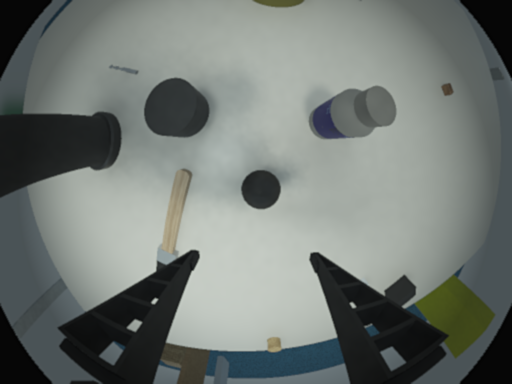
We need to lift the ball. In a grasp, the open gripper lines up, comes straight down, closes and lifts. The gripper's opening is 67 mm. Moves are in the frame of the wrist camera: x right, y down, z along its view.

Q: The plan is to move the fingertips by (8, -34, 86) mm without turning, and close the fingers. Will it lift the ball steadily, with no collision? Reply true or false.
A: true

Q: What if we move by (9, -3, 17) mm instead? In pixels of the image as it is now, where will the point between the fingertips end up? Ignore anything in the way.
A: (268, 244)

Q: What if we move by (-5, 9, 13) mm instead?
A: (247, 261)

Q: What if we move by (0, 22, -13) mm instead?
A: (254, 298)

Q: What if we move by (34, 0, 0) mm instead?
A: (310, 254)

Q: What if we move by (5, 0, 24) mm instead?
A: (262, 245)

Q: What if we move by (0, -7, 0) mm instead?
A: (254, 246)

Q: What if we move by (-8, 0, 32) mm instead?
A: (244, 242)

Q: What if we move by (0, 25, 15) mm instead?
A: (254, 281)
